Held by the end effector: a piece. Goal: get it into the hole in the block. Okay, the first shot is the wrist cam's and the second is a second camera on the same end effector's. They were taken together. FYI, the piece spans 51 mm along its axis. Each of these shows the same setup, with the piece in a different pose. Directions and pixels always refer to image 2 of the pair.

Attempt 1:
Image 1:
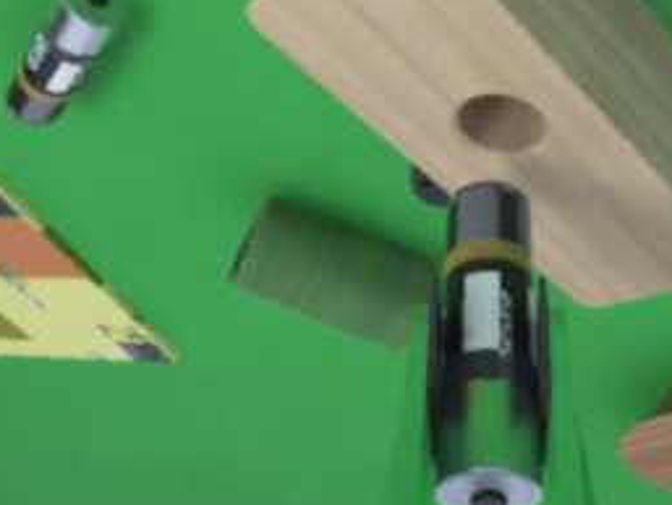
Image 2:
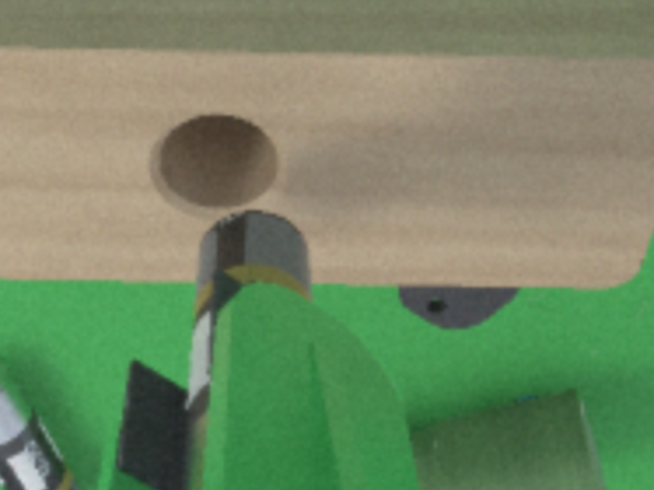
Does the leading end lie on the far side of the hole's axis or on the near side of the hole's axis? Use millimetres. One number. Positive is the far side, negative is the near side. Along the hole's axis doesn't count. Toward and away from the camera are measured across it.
3.8

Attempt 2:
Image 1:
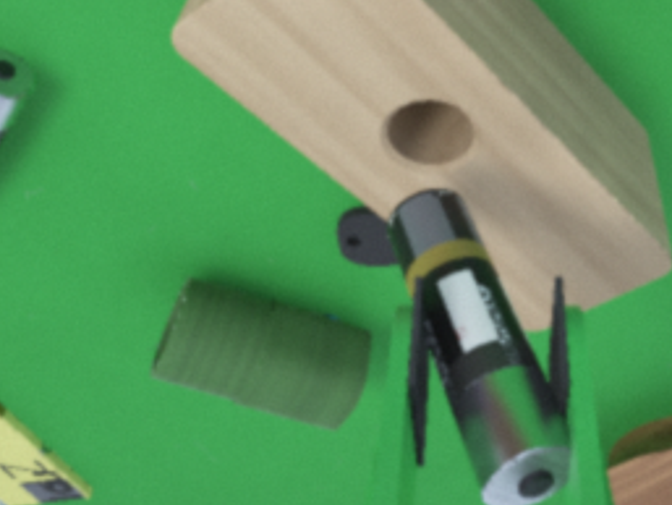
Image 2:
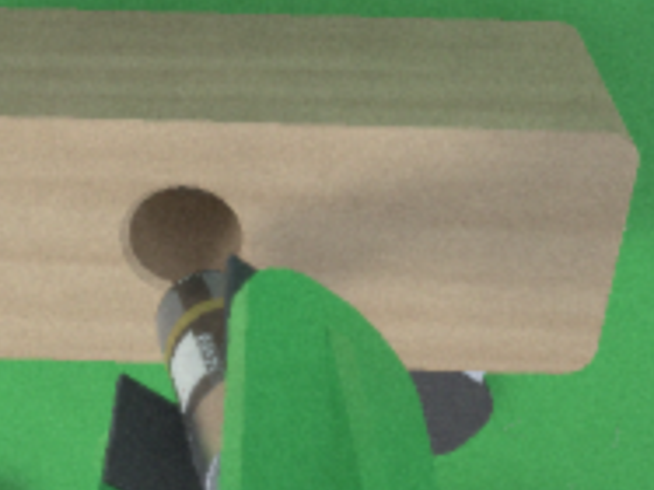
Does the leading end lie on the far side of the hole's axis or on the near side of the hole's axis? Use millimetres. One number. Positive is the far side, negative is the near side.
2.9

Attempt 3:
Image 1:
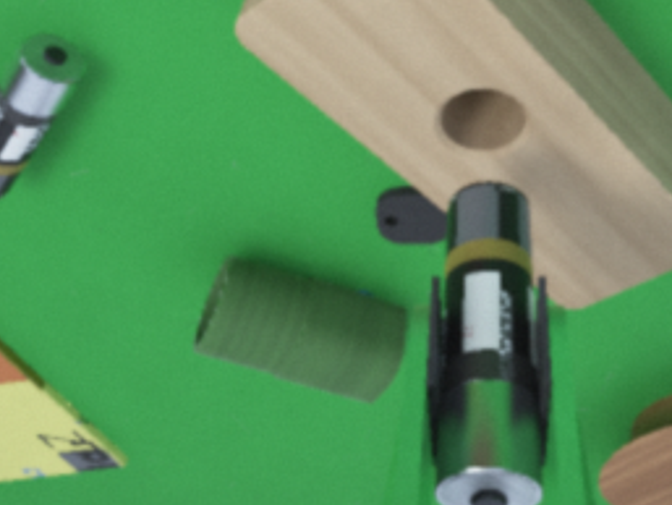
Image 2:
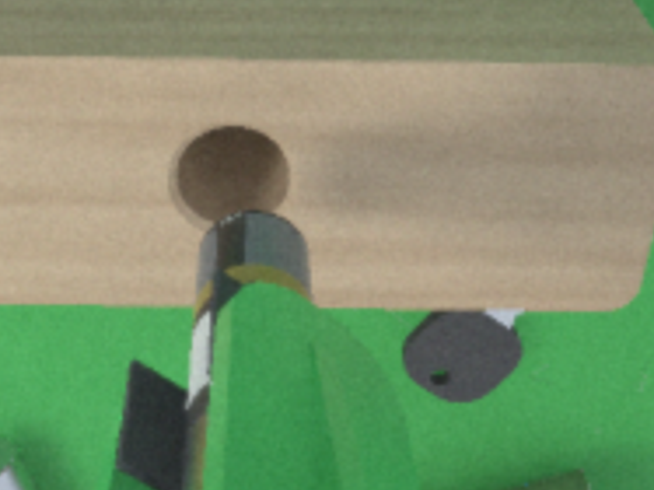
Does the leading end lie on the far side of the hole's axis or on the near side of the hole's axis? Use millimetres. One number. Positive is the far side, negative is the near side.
0.8

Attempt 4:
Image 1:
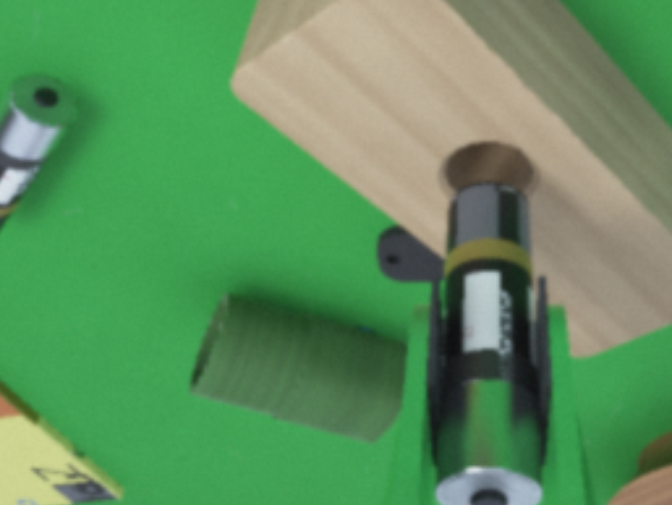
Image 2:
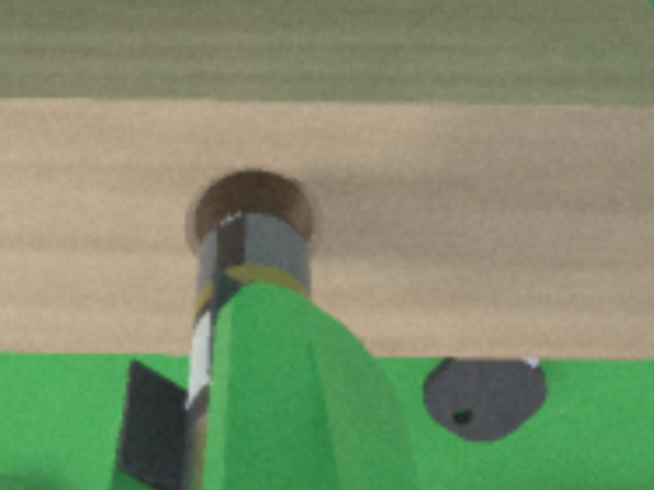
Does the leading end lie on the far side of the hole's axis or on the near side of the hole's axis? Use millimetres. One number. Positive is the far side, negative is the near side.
0.0

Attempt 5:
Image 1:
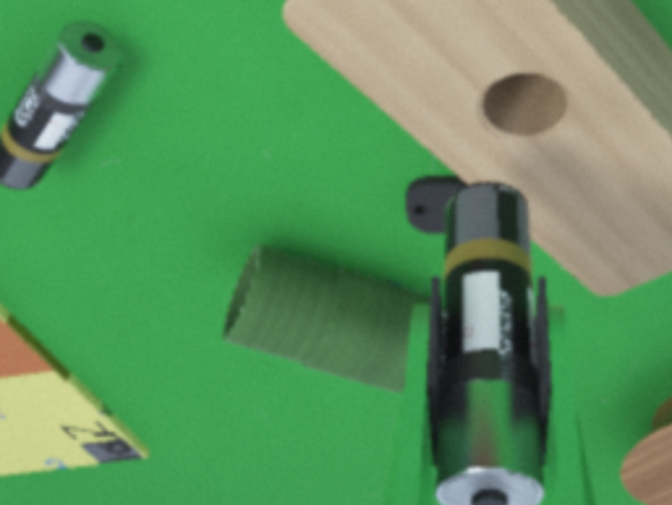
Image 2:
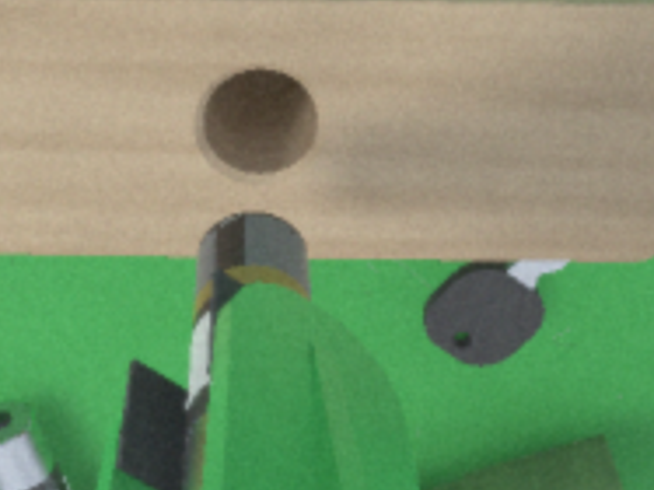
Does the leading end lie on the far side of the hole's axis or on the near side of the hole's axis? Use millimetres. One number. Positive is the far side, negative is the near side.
8.1
